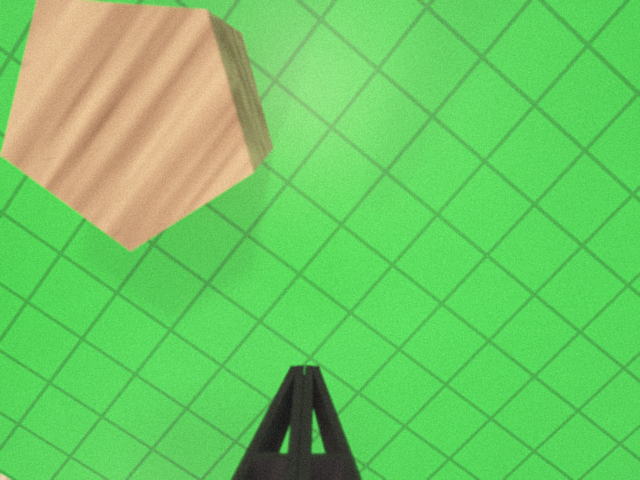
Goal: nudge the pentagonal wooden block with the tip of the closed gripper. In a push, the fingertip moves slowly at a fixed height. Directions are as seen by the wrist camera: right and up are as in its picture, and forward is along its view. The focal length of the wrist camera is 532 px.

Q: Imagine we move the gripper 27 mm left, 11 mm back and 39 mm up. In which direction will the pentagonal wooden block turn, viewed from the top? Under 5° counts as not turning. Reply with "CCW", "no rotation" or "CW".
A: CW

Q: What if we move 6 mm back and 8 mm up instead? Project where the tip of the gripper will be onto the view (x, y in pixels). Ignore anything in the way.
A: (304, 353)
